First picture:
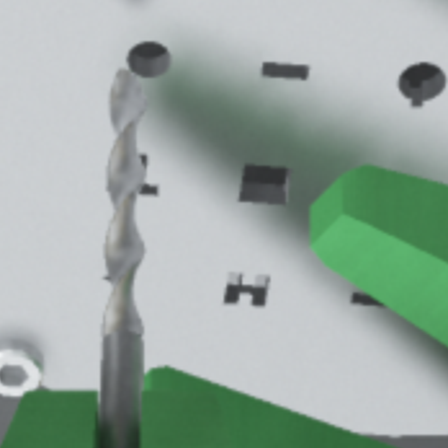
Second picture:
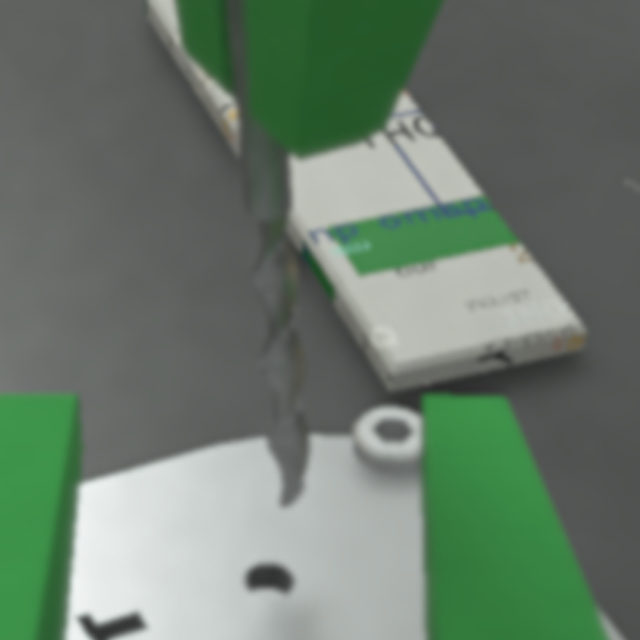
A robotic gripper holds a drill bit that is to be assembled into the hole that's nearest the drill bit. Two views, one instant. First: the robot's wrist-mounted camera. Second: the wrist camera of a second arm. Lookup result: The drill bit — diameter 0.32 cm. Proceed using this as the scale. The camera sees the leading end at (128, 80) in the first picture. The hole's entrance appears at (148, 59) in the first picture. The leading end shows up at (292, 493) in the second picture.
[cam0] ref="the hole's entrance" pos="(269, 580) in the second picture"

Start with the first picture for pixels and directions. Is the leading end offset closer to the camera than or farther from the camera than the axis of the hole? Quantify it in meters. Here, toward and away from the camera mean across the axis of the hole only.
0.0025 m closer

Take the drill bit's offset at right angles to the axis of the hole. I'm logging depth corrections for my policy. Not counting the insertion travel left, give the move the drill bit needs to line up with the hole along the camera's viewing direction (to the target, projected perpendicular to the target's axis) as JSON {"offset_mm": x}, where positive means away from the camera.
{"offset_mm": 2.5}

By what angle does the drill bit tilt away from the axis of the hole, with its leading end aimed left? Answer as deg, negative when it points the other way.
0

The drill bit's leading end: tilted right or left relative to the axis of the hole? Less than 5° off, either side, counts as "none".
none

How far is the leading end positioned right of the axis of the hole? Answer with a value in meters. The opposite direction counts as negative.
-0.0016

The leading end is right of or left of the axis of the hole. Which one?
left

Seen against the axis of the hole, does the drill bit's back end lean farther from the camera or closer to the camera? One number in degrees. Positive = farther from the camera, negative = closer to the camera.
8
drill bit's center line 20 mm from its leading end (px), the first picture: (124, 265)
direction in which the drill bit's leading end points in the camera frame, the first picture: [0.06, -0.78, 0.63]
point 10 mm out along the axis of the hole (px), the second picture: (276, 480)
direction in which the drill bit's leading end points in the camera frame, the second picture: [0.11, 0.71, 0.69]
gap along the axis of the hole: 0.0064 m
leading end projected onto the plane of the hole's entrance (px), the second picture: (287, 555)
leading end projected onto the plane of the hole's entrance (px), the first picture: (130, 34)

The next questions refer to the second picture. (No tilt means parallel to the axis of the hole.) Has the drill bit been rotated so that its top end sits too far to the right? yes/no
no
